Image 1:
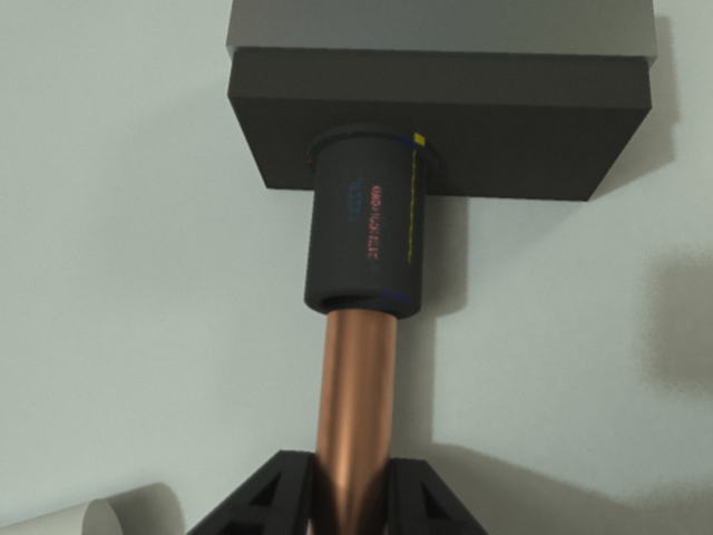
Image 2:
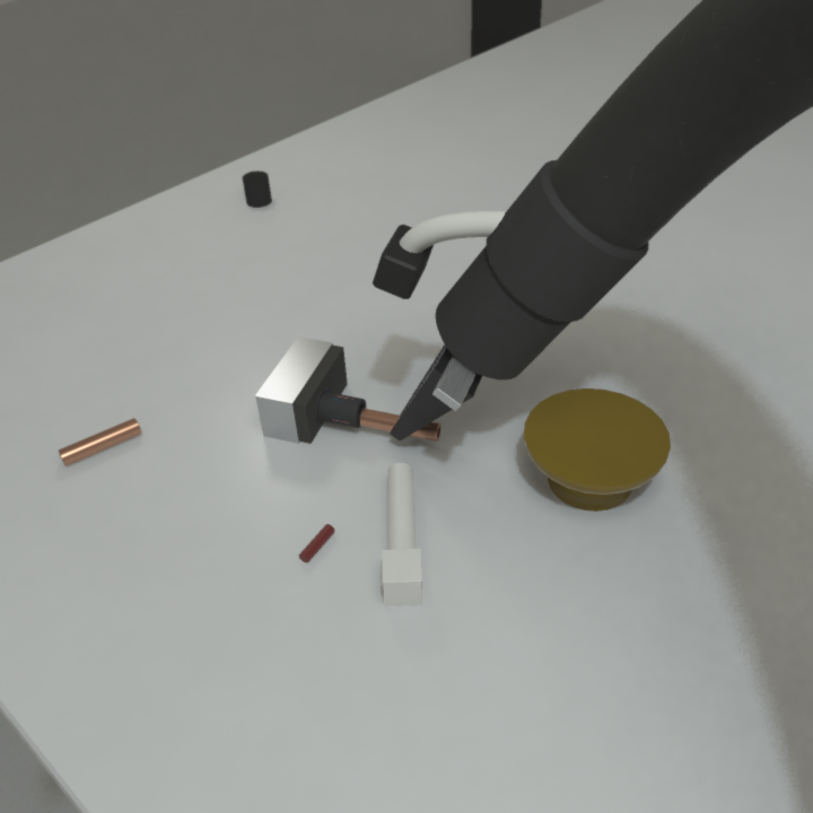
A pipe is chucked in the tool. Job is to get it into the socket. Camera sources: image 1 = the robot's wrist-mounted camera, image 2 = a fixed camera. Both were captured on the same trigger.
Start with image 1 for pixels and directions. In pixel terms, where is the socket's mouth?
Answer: (362, 307)
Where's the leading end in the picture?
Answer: (361, 318)
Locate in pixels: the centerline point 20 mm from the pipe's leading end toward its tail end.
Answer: (353, 435)
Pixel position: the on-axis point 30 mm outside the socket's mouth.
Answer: (349, 491)
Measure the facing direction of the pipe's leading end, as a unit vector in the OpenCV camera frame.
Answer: [0.07, -0.95, 0.31]
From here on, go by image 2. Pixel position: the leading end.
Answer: (363, 417)
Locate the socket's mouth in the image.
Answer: (361, 413)
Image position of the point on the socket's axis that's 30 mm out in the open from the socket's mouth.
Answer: (403, 421)
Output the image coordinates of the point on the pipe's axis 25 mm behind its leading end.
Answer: (398, 424)
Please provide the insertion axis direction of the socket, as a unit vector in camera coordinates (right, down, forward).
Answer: [-0.95, -0.18, 0.26]
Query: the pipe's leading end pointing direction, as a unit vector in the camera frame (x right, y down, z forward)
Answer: [-0.95, -0.18, 0.26]
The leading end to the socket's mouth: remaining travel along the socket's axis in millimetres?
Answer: 1 mm
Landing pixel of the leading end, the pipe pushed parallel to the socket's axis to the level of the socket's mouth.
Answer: (361, 416)
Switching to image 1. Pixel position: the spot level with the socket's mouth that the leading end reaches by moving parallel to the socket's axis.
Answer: (362, 311)
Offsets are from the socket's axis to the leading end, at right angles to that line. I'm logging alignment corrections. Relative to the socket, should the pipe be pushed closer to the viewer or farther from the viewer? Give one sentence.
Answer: It should be pushed closer to the viewer.
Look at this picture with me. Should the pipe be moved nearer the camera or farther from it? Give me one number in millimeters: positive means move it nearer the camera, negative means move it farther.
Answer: +3 mm
